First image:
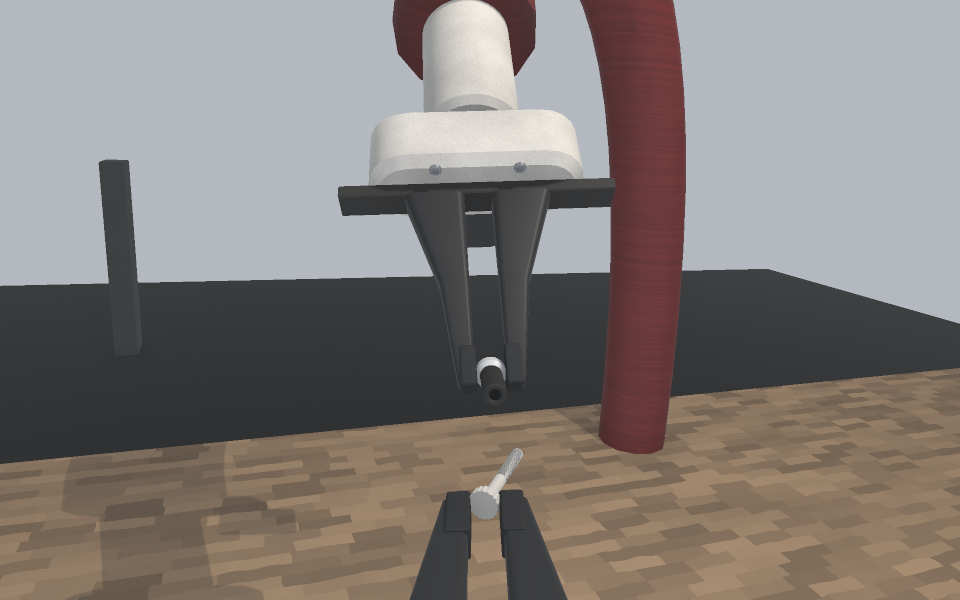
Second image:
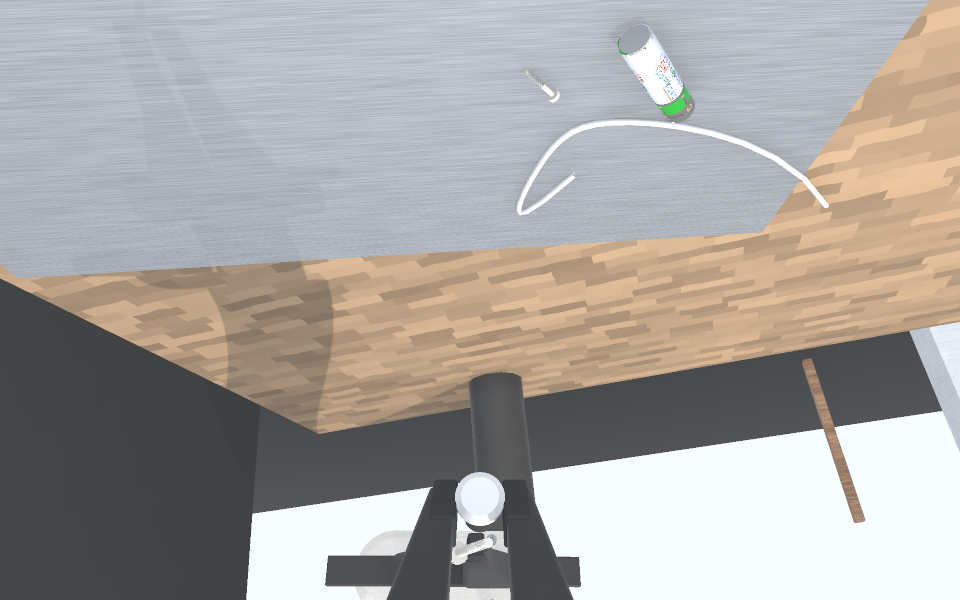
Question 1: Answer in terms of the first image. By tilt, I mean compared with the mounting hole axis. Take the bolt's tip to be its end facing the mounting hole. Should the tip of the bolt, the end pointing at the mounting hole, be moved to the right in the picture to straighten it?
No
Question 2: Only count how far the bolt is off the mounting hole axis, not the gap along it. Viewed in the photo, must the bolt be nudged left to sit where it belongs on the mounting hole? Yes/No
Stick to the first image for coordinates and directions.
Yes
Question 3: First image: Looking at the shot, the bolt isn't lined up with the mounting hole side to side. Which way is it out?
Right
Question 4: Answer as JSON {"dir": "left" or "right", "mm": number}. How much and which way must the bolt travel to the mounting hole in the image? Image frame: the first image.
{"dir": "left", "mm": 2.7}
